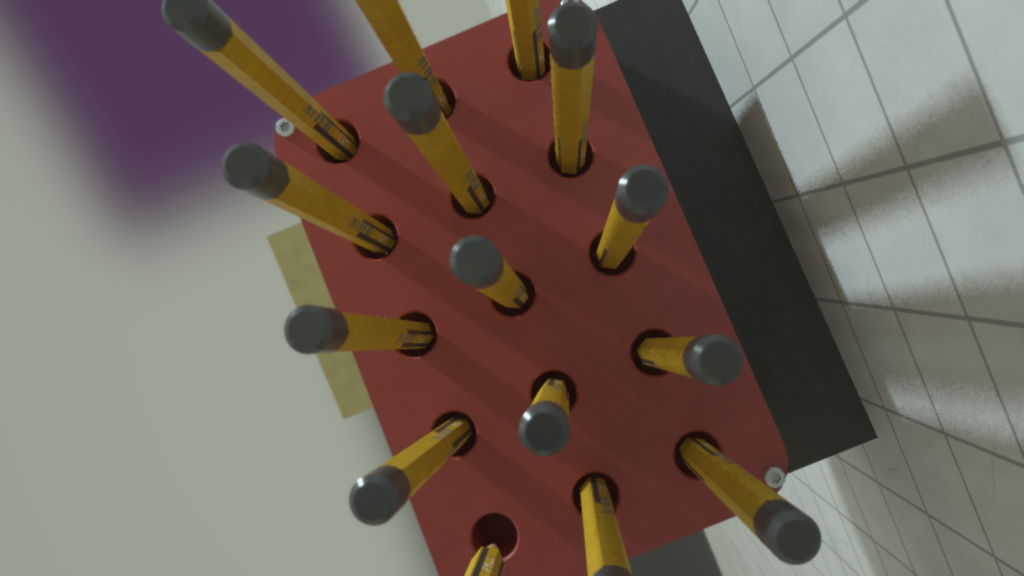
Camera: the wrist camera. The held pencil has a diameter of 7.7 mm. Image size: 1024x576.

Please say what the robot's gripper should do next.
It's lined up and straight, so push it straight in.
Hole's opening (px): x=494, y=537
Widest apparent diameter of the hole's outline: 47 px
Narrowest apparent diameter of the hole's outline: 46 px
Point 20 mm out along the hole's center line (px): x=486, y=558
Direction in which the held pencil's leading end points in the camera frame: [0.07, 0.06, 1.00]
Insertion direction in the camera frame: [0.07, 0.07, 1.00]
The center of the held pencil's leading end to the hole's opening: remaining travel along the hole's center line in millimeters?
Hard to tell from nearly end-on: roughly 0 to 13 mm. A look from the side would settle it.
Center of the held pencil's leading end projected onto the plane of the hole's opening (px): x=497, y=536
